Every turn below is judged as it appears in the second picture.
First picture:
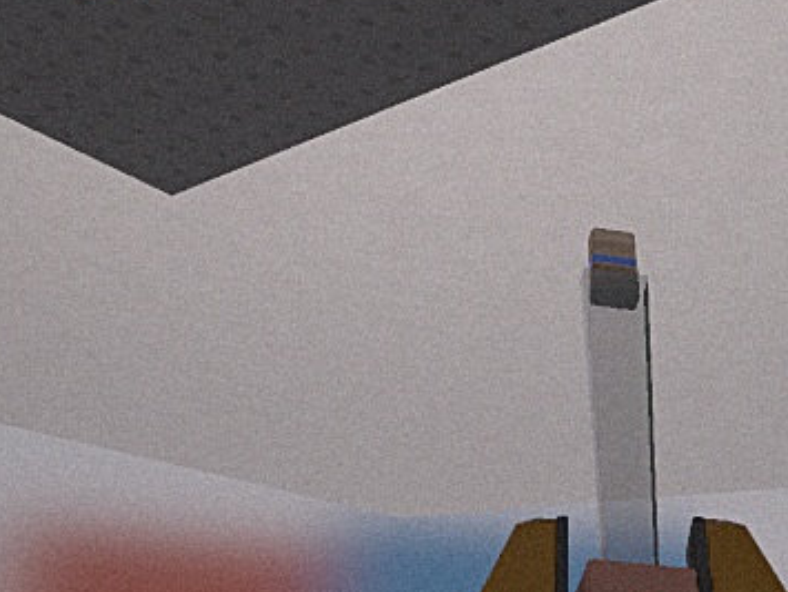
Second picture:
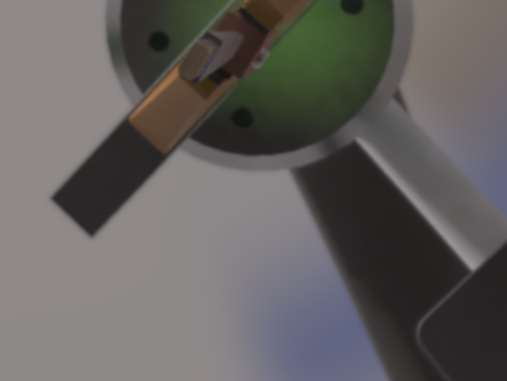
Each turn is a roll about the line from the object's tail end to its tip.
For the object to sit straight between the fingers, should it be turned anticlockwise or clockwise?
clockwise
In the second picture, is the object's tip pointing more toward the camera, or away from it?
toward
